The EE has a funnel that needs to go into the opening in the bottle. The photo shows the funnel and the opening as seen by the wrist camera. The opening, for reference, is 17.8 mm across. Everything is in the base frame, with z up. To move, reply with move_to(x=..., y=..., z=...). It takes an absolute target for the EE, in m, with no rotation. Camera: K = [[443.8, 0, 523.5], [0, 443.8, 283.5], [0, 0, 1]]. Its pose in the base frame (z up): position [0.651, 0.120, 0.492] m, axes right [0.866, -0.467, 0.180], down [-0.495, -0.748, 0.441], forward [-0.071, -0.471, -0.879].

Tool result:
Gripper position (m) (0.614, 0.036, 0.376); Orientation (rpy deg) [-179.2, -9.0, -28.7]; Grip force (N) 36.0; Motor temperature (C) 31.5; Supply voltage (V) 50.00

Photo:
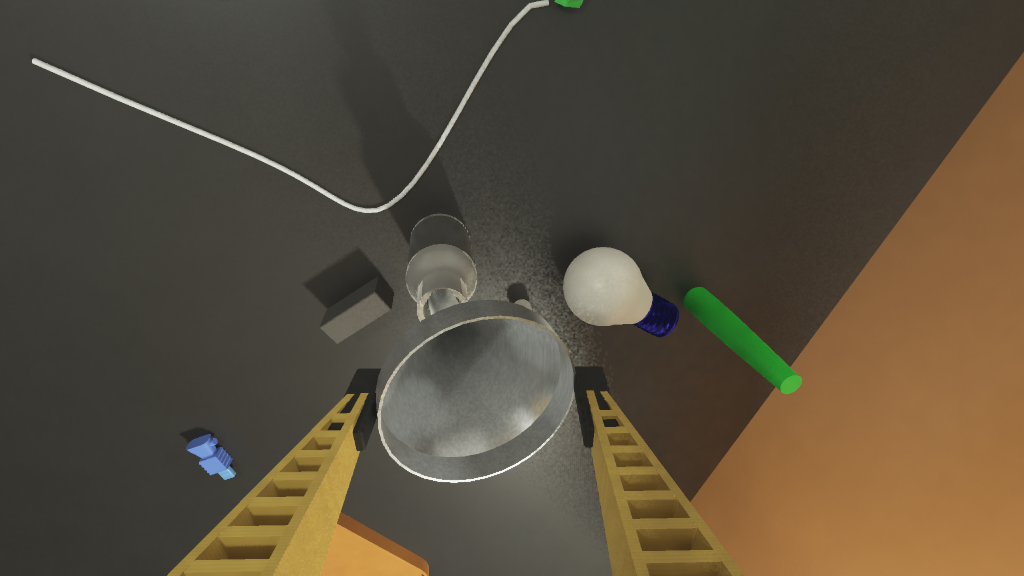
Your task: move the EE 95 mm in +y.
move_to(x=0.614, y=0.131, z=0.376)
